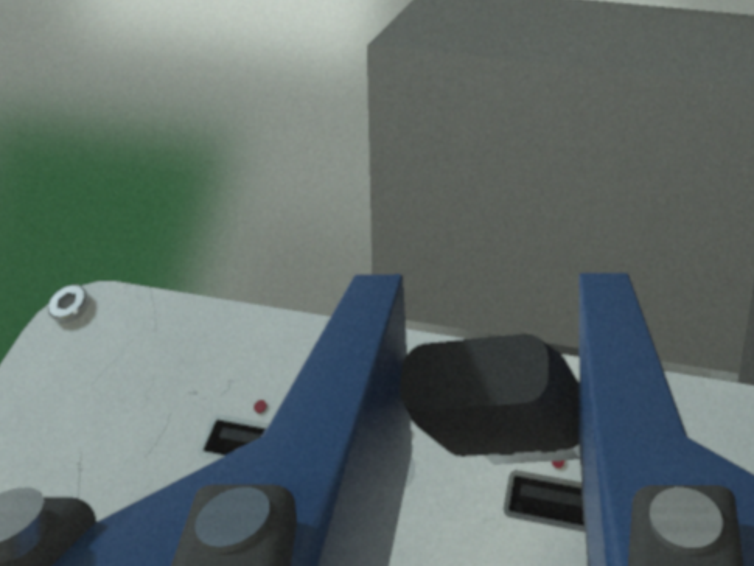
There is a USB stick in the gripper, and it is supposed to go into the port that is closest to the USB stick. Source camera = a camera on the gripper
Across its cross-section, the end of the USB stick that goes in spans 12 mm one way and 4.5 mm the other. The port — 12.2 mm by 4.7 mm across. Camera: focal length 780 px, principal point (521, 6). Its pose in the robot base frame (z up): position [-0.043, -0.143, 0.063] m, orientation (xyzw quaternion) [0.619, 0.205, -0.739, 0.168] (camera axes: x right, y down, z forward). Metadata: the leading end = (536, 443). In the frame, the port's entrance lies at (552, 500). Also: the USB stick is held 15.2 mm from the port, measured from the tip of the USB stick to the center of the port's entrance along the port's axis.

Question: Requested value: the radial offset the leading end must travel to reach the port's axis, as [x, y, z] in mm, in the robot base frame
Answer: [1.9, -0.4, -2.4]
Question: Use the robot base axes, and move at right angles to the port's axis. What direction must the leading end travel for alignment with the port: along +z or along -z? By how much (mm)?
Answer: -z, 2 mm
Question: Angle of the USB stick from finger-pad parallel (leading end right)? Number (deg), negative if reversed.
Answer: 12.0
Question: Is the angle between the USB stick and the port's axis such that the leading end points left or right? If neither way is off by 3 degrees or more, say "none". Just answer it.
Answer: right
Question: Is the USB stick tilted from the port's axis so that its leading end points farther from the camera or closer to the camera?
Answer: farther
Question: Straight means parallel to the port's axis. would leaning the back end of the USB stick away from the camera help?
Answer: yes
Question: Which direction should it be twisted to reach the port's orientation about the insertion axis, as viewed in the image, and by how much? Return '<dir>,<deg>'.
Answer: clockwise,9.6
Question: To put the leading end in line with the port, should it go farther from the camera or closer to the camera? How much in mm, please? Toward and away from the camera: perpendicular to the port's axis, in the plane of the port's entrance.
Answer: closer, 2 mm
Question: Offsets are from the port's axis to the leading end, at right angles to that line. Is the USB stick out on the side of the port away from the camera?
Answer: Yes
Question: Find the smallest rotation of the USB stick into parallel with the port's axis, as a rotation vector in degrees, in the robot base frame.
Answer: [-10, 2, 8]
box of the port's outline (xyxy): [507, 474, 597, 528]
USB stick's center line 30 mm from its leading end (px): (473, 372)
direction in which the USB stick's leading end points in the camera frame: [0.23, 0.65, 0.72]
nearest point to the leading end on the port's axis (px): (552, 462)
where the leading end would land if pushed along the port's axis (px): (538, 483)
